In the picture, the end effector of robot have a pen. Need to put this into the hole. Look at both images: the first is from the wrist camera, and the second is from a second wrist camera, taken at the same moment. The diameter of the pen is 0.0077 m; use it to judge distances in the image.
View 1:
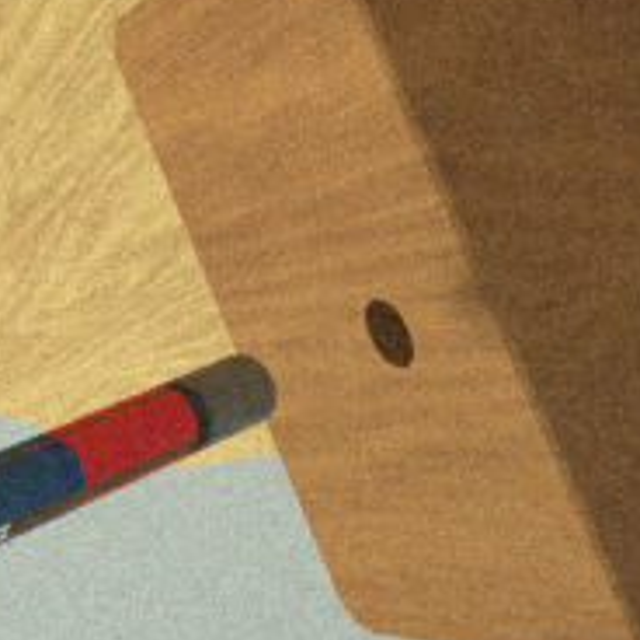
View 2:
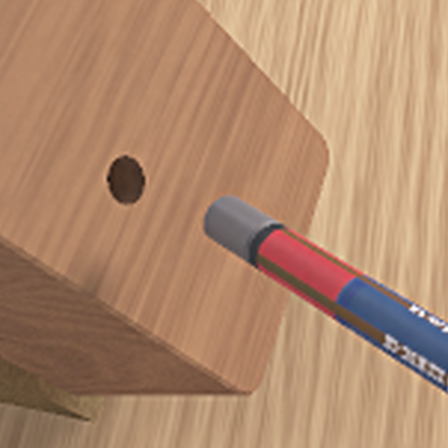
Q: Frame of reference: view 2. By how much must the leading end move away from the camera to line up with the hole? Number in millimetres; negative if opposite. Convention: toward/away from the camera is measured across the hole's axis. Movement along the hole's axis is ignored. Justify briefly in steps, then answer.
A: View 2: leading end at (220, 215), hole at (126, 180)
View 1: leading end at (250, 386), hole at (388, 333)
Let g be the gap along the axis, d the offset away from view 2's camera, and s the offset downward in view 2
s ≈ 7.2 mm
In view 2 it looks 13.3 mm out along the axis: 0.72 g + 0.7 d - 0.02 s = 13.3
In view 1 it looks -0.4 mm across the axis (down is positive): -0.88 d - 0.47 s = -0.4
Solving: g = 22.0 mm, d = -3.4 mm
Answer: 3.4
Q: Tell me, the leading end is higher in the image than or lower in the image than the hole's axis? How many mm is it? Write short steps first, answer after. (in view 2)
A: Leading end at (220, 215), hole at (126, 180)
Gap along the axis ≈ 22.1 mm
Pushed straight in, it lands at (114, 223)
Its miss has a component of 42.2 px toward the bottom of the picture
Scale that way ≈ 5.9 px/mm
Offset = 42.2 / 5.9 = 7.2 mm
Answer: Lower, 7.2 mm
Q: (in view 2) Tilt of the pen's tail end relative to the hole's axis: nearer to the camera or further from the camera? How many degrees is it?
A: Nearer, 15°
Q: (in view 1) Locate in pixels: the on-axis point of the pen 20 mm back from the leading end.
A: (136, 436)
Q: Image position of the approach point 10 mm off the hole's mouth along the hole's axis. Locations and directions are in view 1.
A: (315, 364)
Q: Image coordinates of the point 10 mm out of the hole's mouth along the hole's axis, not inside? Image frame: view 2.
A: (172, 176)
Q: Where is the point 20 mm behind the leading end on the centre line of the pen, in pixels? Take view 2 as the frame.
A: (298, 264)
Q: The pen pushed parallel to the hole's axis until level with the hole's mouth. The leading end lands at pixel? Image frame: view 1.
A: (420, 315)
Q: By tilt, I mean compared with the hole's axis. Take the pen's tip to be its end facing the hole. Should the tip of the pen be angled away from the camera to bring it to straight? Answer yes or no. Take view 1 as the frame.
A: no
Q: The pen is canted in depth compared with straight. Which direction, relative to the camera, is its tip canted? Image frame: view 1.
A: Away from the camera
